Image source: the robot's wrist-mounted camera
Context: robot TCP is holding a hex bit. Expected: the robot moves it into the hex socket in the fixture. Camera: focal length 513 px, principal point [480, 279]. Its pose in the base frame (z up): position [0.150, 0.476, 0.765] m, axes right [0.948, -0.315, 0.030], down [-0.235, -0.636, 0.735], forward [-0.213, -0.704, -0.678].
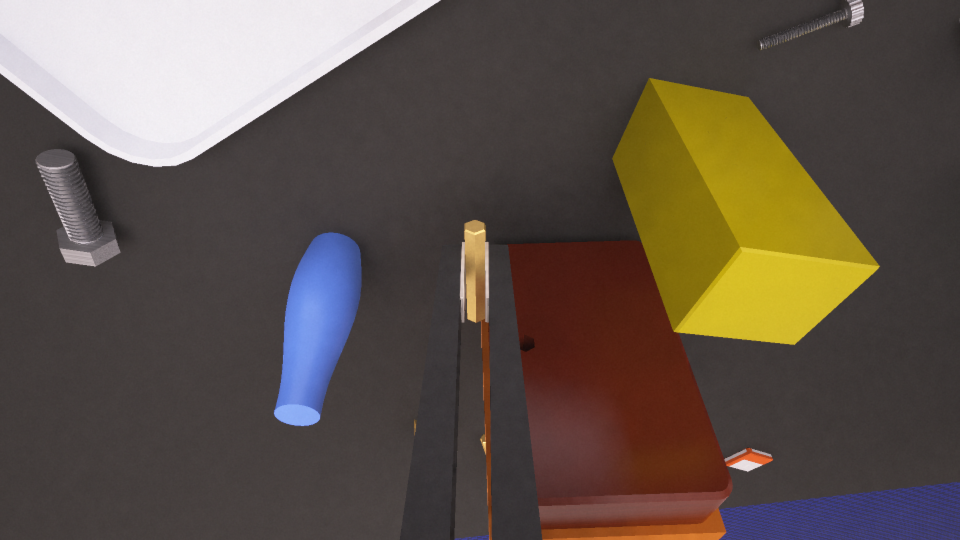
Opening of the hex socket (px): [525, 343]
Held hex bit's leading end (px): [476, 315]
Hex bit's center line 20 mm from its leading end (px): [475, 271]
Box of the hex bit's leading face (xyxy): [467, 308, 484, 323]
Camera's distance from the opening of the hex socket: 16.1 cm
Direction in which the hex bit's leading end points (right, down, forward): [0.00, 0.70, 0.72]
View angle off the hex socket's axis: 36°
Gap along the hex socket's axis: 3 mm
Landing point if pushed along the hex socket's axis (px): [476, 321]
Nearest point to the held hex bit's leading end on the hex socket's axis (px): [525, 337]

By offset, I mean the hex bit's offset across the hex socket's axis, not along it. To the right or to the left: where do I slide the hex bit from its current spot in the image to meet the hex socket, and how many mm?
To the right, 15 mm

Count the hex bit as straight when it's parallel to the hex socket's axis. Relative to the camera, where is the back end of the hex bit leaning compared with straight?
Away from the camera

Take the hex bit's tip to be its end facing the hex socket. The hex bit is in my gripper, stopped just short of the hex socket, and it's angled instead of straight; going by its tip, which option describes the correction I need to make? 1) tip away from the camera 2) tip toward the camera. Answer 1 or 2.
1

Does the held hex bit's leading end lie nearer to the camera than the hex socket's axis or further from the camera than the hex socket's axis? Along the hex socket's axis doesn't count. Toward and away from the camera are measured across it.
Further

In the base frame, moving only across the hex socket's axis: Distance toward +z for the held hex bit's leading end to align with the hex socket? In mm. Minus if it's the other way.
9

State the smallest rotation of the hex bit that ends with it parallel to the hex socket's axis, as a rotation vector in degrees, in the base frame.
[2, 0, 1]

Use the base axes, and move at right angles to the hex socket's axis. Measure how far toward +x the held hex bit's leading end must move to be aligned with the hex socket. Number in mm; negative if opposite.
14

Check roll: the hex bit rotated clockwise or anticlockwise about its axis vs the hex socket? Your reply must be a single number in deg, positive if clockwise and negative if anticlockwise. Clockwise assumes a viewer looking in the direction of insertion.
2

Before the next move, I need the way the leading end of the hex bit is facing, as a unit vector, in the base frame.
[-0.31, -0.95, 0.03]
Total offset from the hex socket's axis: 17 mm
